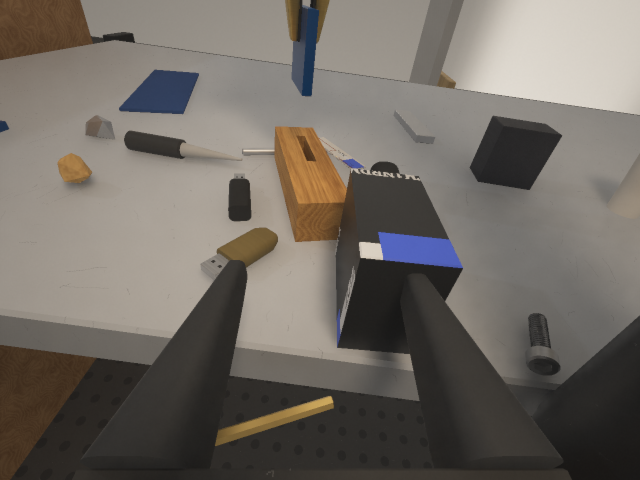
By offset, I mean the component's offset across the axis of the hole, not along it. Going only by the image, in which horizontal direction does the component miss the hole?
Leftward

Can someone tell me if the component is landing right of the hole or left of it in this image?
It's landing left of it.

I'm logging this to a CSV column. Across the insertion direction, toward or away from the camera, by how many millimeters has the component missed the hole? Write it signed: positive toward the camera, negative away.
-14.8

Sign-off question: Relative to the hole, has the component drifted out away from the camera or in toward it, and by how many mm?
Out away from the camera, 14.8 mm

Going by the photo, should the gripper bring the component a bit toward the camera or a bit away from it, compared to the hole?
A bit toward the camera, 14.8 mm.
